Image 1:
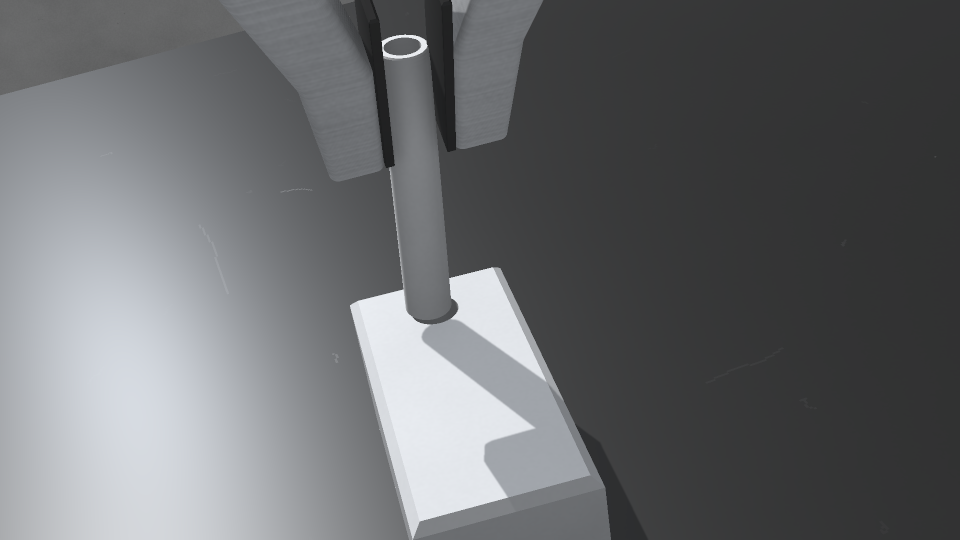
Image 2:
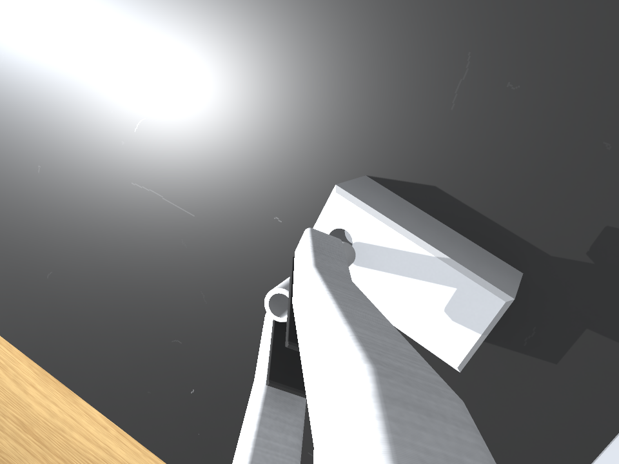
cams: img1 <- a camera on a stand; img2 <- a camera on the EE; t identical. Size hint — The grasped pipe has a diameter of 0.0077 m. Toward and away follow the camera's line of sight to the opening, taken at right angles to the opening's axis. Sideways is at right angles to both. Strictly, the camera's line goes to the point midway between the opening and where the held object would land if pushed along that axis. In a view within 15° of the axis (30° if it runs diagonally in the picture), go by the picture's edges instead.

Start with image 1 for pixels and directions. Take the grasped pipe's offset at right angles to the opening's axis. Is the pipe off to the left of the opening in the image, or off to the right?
It's off to the left.
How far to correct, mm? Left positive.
-0.9 mm
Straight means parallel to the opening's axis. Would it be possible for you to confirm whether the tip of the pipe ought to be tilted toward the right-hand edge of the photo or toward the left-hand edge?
It ought to be tilted toward the right-hand edge.
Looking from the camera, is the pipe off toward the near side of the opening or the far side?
Near side
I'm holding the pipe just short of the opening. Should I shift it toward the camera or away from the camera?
I should shift it away from the camera.
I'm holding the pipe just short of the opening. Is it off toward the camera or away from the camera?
It's off toward the camera.
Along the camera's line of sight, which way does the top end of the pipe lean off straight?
Toward the camera
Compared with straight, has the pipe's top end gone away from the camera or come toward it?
Toward
